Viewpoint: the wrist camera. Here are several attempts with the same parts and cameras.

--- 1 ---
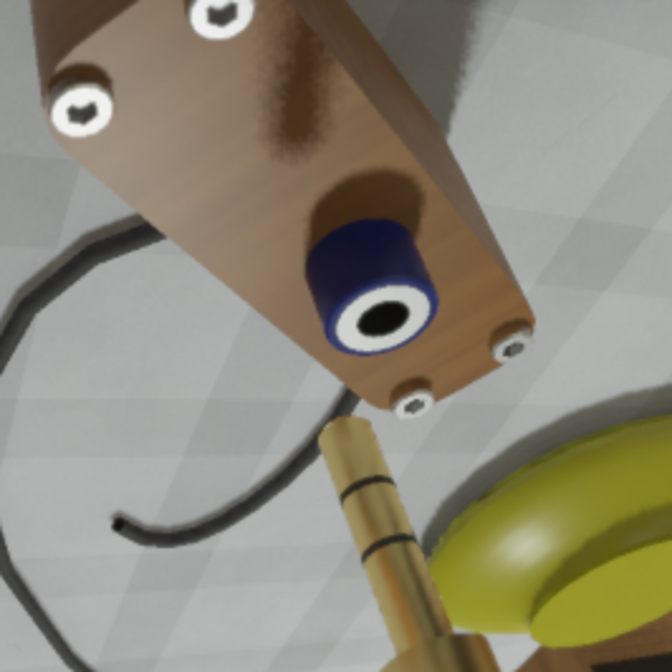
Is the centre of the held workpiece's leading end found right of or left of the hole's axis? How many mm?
left, 8.9 mm

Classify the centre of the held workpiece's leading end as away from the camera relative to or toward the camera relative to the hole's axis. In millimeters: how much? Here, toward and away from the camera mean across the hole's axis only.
toward, 3.3 mm
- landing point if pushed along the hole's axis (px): (308,329)
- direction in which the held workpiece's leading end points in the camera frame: [-0.35, -0.81, 0.48]

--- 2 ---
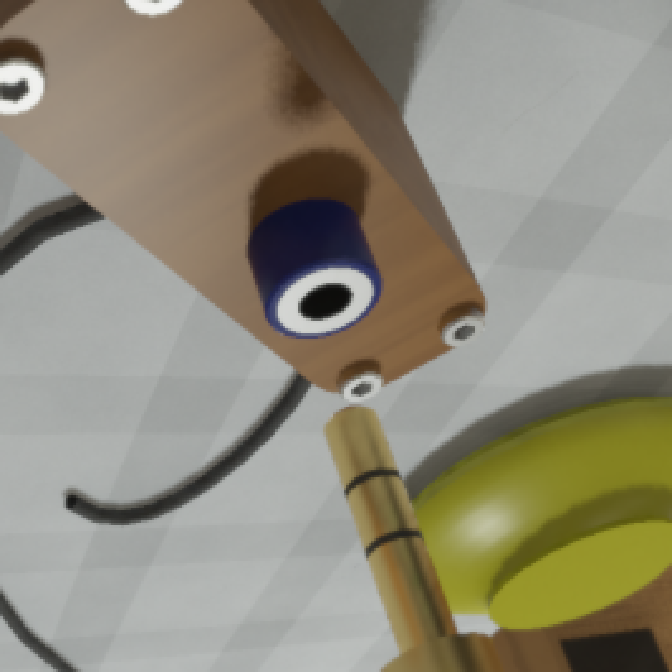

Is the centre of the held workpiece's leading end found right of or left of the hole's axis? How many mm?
left, 1.9 mm

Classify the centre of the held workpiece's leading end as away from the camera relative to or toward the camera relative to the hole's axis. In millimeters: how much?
toward, 0.2 mm
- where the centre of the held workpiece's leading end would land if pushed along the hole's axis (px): (310,305)
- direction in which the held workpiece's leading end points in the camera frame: [-0.34, -0.83, 0.44]

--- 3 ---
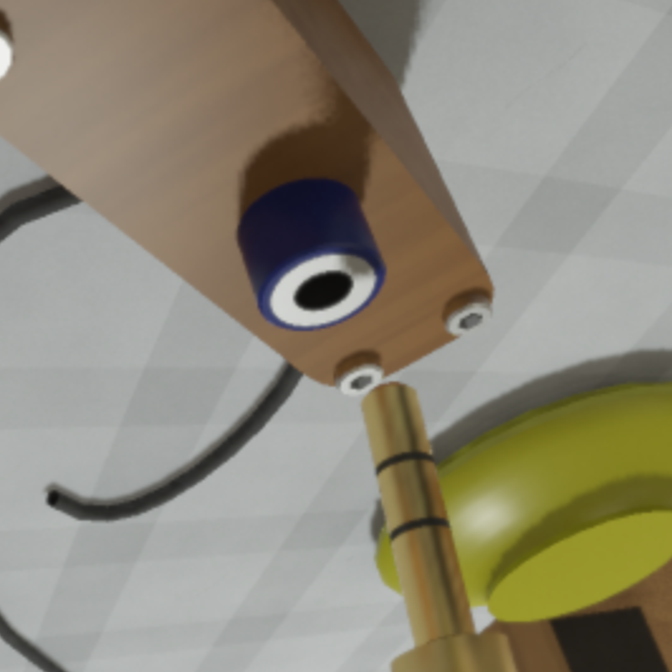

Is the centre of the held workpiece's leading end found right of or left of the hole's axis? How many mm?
right, 2.6 mm

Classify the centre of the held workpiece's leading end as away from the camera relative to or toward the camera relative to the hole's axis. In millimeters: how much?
away, 6.6 mm
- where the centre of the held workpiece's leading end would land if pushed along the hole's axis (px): (357,314)
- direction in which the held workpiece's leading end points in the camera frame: [-0.23, -0.89, 0.39]

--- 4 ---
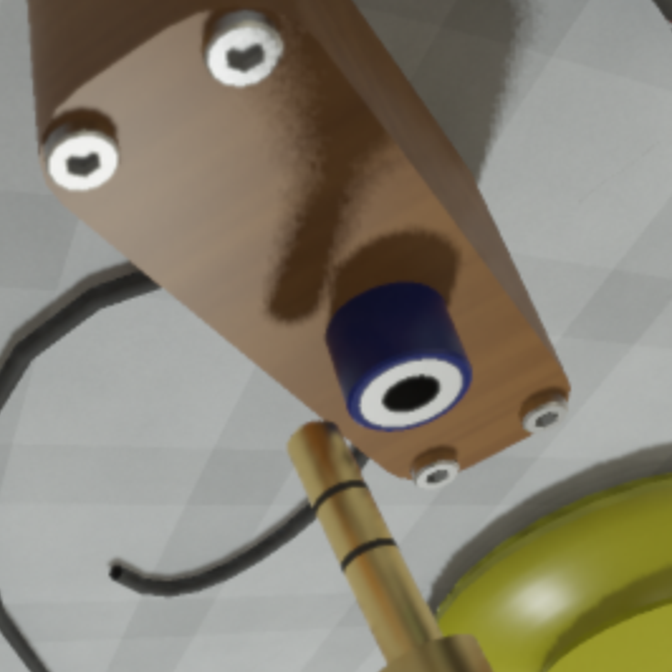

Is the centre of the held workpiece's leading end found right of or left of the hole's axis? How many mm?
left, 12.1 mm

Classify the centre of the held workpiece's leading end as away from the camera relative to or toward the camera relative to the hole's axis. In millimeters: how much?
away, 0.3 mm
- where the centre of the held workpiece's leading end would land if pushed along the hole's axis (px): (308,429)
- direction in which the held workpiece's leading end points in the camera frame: [-0.44, -0.79, 0.43]

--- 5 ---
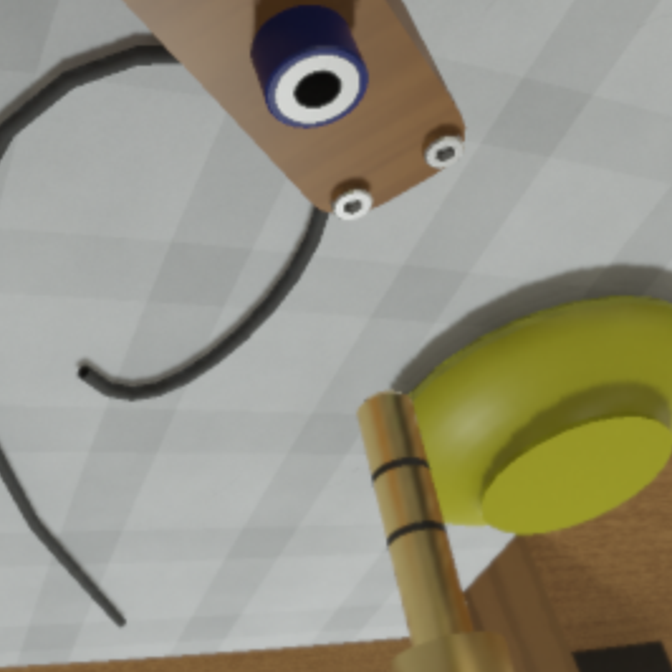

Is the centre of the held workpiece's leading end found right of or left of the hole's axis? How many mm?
left, 5.8 mm

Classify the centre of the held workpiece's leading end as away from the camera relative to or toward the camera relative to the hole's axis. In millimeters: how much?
away, 1.2 mm
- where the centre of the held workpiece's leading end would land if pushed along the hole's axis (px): (280,110)
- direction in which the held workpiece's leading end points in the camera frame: [-0.25, -0.87, 0.43]

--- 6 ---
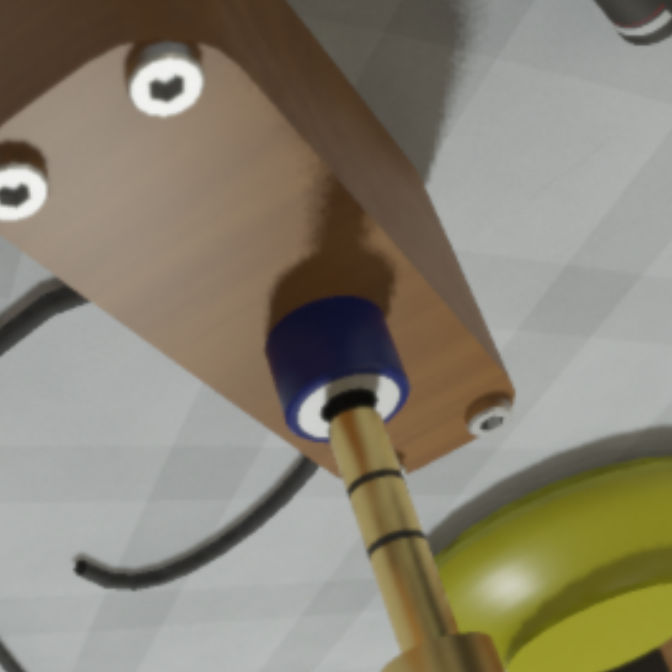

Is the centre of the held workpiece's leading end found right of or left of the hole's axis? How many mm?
left, 0.1 mm

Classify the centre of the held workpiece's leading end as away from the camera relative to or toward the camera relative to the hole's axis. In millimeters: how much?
toward, 0.1 mm
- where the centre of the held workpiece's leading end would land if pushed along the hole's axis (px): (348,406)
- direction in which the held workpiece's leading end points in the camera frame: [-0.33, -0.83, 0.45]
